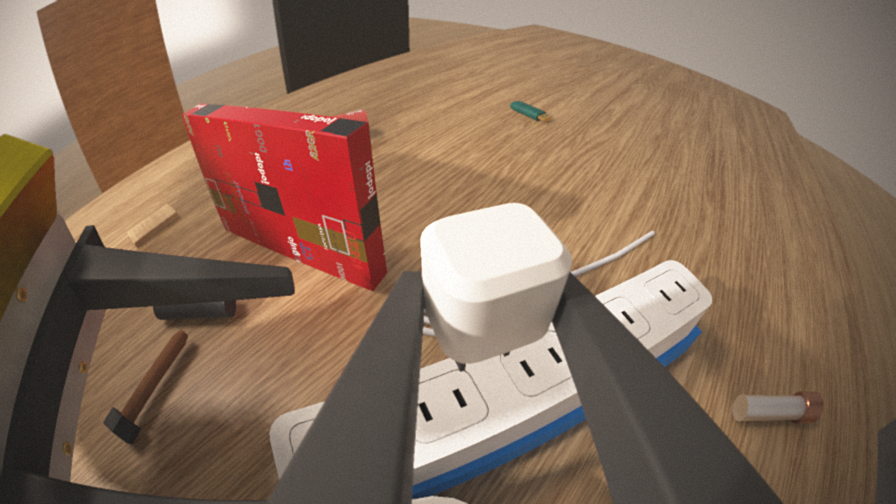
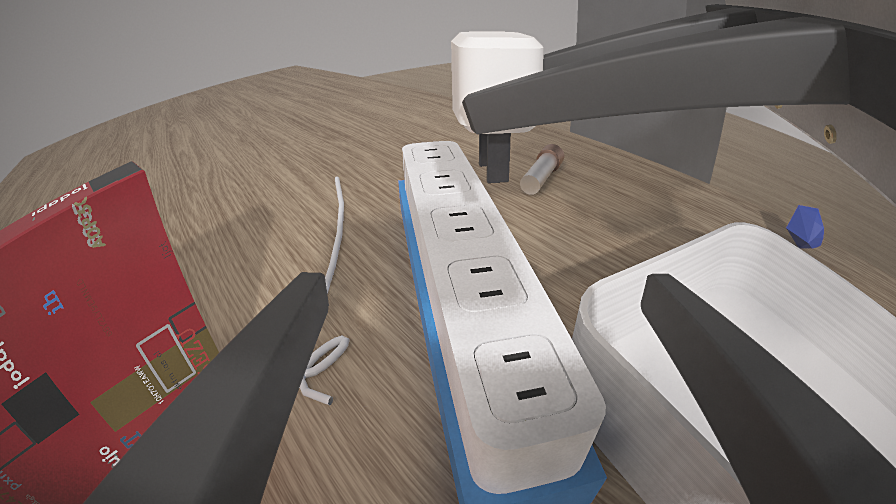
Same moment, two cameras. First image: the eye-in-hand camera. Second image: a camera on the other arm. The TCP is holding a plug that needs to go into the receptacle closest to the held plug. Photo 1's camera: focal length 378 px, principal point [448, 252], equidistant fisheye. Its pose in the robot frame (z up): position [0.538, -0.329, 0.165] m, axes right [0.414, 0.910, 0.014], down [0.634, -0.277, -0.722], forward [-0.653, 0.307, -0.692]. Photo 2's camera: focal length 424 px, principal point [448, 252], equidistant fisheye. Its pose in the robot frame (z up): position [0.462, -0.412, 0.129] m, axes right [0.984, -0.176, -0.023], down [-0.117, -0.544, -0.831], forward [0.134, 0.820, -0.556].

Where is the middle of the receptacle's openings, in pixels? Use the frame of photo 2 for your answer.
[486, 281]
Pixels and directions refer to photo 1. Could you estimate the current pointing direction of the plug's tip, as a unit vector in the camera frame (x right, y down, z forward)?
[-0.01, 0.72, 0.69]
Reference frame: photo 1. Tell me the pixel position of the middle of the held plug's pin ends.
[480, 354]
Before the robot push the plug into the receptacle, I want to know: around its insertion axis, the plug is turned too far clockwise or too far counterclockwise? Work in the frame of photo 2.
Too far clockwise
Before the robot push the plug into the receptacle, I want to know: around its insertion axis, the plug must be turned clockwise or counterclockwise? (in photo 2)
Counterclockwise
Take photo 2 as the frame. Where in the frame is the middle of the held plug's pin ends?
[493, 173]
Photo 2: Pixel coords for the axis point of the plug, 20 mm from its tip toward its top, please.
[494, 109]
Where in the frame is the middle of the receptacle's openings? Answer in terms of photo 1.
[442, 404]
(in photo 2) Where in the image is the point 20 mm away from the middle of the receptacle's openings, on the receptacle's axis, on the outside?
[487, 228]
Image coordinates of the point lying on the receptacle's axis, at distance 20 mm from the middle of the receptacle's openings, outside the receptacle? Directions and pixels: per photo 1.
[442, 378]
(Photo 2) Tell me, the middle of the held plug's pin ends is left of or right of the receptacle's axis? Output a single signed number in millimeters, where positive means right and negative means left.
1
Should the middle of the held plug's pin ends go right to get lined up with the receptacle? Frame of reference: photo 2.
No
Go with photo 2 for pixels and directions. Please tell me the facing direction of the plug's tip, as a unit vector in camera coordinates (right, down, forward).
[0.02, 0.83, 0.56]
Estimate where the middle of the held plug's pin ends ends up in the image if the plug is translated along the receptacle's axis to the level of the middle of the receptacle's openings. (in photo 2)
[490, 264]
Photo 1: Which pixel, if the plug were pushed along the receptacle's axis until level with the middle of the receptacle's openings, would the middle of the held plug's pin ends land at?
[472, 403]
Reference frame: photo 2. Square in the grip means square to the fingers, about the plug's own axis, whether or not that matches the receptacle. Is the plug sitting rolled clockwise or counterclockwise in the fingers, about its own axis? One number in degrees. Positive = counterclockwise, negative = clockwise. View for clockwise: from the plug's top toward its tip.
21
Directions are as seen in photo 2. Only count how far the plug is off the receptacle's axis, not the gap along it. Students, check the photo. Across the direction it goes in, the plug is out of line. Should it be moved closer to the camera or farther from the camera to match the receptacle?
Closer
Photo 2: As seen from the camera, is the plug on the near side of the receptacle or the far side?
far
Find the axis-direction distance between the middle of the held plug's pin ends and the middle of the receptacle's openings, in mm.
33
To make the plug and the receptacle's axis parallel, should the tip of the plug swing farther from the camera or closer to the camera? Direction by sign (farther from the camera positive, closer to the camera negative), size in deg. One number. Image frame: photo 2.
0
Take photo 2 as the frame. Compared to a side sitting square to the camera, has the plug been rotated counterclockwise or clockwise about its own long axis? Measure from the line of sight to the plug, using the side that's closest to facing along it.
Counterclockwise
